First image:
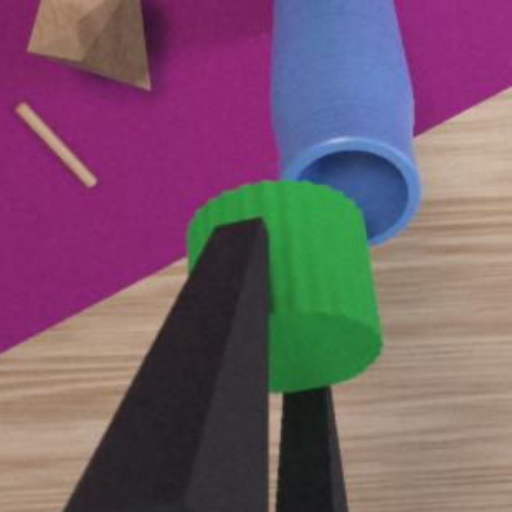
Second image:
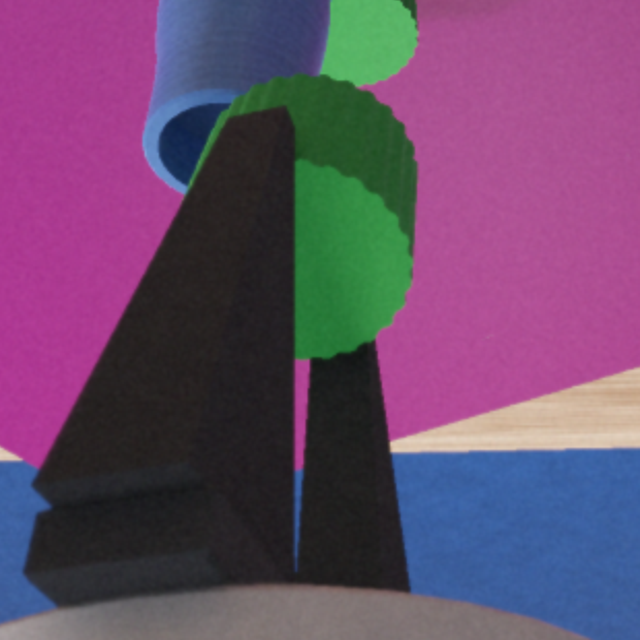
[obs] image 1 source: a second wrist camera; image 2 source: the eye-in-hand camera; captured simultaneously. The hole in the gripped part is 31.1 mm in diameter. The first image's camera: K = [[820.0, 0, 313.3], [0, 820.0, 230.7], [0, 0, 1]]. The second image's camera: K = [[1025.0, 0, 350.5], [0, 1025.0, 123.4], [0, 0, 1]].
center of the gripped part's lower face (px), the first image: (276, 232)
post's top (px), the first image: (349, 198)
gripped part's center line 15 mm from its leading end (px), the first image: (281, 296)
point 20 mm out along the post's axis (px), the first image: (355, 262)
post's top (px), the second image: (227, 152)
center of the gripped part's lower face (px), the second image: (311, 169)
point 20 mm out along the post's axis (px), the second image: (216, 240)
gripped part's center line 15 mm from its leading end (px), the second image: (300, 217)
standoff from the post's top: 6.9 mm
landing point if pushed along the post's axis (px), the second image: (313, 140)
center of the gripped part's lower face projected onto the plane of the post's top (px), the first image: (276, 211)

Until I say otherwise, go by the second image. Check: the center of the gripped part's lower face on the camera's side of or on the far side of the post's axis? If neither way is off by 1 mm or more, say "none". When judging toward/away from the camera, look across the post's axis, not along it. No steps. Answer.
camera's side

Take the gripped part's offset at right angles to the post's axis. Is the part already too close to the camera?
Yes

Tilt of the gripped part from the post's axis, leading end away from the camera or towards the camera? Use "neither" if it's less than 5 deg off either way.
away

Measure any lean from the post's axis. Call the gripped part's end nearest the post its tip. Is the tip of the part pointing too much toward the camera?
No

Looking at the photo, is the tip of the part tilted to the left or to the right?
To the right.
